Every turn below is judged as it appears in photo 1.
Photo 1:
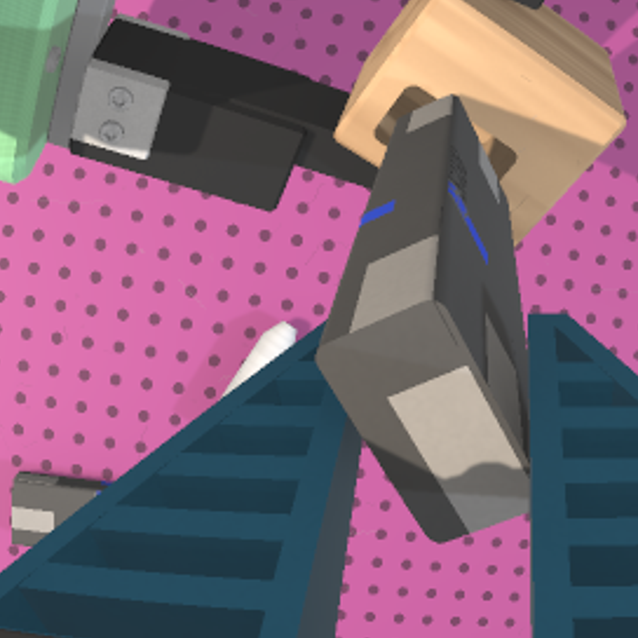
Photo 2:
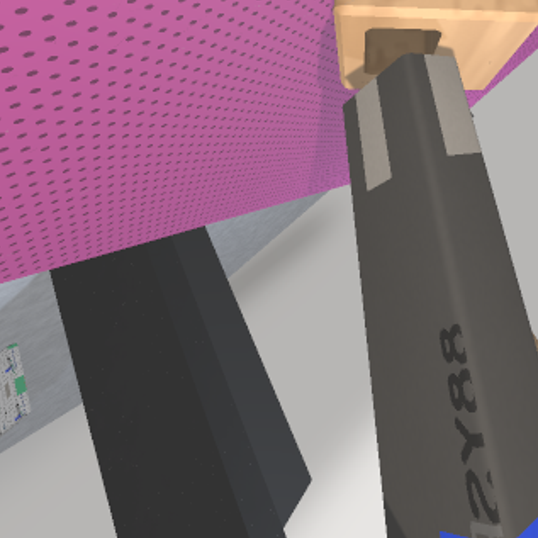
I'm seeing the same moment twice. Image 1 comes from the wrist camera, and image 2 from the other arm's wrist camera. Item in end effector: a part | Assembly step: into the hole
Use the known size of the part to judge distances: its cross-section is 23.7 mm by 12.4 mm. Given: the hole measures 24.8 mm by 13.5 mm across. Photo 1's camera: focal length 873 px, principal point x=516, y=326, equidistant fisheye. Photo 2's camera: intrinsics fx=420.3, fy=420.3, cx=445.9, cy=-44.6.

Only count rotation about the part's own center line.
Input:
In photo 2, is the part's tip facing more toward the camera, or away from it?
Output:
Away
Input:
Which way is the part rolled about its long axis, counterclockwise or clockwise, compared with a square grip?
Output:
Counterclockwise
